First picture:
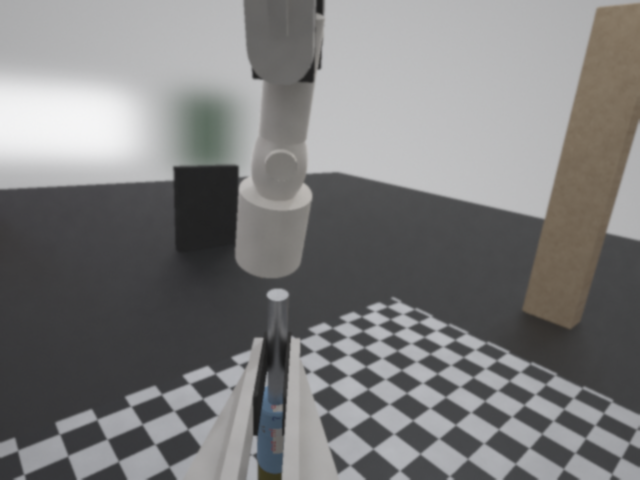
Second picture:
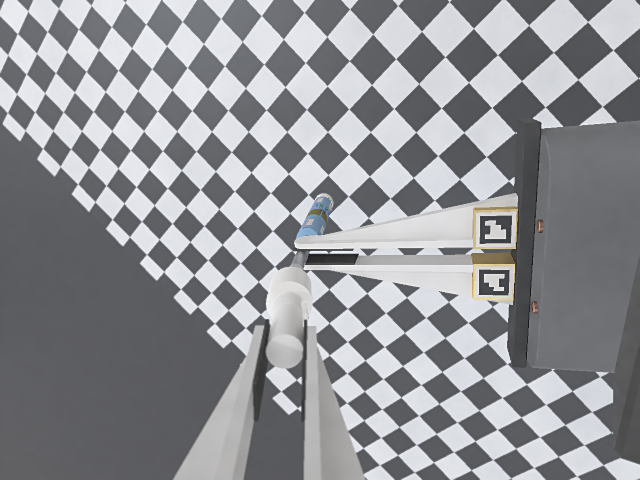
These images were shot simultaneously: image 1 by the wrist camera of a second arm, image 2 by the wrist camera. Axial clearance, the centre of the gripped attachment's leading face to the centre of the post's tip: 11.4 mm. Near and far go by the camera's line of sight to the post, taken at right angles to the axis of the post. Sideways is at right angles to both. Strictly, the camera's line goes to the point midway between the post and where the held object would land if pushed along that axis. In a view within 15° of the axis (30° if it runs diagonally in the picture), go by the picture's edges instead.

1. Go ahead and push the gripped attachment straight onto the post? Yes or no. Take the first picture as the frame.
No. Swing the gripped attachment's tail end 5 deg left and 10 deg away from the camera, pivoting on its leading end. Move the gripped attachment 3 mm right and 1 mm toward the camera. Then push it straight on.
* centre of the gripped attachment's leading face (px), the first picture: (268, 257)
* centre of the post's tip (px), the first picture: (277, 294)
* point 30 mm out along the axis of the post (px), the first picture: (278, 191)
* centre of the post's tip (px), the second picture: (296, 269)
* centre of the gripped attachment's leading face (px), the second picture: (291, 286)
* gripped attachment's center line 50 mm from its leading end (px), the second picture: (286, 339)
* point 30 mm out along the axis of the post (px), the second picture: (282, 301)
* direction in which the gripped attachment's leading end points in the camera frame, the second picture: [-0.04, -0.21, 0.98]
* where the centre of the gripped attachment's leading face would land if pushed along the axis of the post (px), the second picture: (295, 275)
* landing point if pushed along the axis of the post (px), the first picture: (268, 293)

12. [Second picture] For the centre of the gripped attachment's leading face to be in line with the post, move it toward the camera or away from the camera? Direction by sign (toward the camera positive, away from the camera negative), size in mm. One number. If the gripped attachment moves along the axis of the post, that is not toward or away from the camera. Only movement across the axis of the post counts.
+3

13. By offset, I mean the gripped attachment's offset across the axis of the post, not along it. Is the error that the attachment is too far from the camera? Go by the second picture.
Yes
